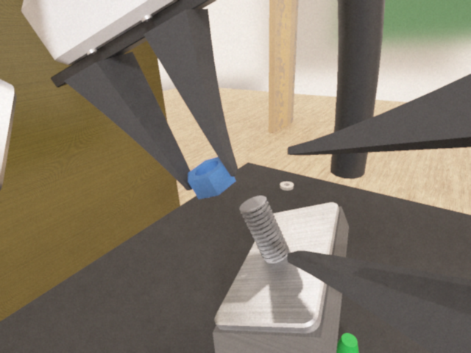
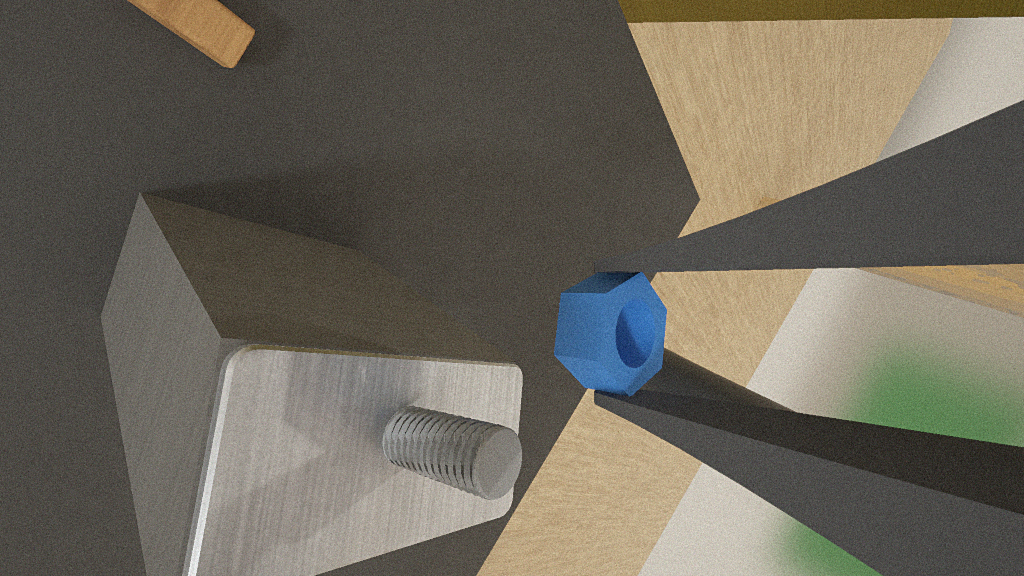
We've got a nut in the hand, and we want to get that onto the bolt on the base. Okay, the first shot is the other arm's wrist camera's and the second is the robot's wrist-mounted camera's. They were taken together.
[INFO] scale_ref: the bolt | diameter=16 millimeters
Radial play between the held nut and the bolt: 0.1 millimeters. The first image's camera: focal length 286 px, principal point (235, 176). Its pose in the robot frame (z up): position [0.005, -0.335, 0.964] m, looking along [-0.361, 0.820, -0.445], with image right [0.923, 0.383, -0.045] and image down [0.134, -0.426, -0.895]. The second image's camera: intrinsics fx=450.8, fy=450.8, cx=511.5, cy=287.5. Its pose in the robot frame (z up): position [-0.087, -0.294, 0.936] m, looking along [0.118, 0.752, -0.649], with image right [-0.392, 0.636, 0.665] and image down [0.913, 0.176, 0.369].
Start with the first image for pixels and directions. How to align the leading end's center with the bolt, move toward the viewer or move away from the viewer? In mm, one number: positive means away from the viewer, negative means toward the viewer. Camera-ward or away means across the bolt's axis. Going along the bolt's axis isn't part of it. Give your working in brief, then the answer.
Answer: The first image: leading end at (216, 185), bolt at (252, 202)
The second image: leading end at (590, 329), bolt at (501, 463)
Let g be the gap along the axis, d the offset away from the first image's camera, and s the offset to the right in the first image
s ≈ -14.4 mm
In the first image it looks 19.7 mm out along the axis: 0.93 g + 0.36 d + 0.02 s = 19.7
In the second image it looks -36.8 mm across the axis (down is positive): -0.77 d + 0.64 s = -36.8
Solving: g = 7.6 mm, d = 35.8 mm
So: -35.8
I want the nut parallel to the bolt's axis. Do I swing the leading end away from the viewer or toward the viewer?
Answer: toward
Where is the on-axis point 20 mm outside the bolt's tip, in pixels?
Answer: (236, 169)
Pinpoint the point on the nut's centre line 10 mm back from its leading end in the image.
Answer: (209, 172)
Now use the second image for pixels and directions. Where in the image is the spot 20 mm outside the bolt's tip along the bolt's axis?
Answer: (580, 486)
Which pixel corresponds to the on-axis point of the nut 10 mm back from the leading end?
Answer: (623, 332)
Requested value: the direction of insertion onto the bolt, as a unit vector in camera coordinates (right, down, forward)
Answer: [-0.77, 0.03, 0.64]
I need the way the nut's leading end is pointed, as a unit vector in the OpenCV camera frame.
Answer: [-0.66, 0.00, 0.75]
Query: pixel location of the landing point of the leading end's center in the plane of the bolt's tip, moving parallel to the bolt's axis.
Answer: (566, 328)
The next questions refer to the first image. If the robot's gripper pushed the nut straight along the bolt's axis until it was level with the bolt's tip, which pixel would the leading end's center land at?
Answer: (221, 195)
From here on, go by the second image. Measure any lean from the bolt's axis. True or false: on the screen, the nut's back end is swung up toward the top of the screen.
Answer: False
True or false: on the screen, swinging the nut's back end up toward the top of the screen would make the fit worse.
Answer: False
